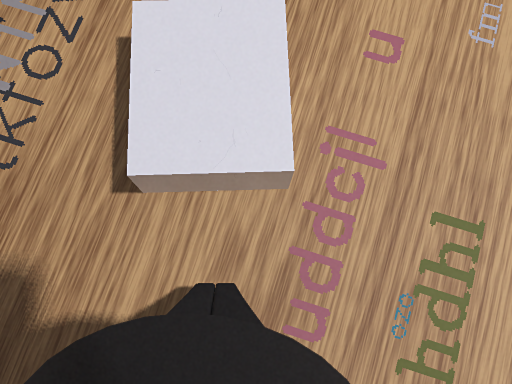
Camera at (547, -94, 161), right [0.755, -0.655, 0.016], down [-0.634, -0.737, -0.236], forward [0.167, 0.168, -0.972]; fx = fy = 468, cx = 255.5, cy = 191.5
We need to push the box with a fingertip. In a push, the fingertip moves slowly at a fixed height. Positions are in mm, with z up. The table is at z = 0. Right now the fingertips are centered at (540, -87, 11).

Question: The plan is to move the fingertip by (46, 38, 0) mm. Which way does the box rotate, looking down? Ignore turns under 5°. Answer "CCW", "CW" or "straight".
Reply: CCW

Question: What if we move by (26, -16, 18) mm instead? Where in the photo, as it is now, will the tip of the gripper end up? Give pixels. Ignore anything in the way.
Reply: (321, 285)
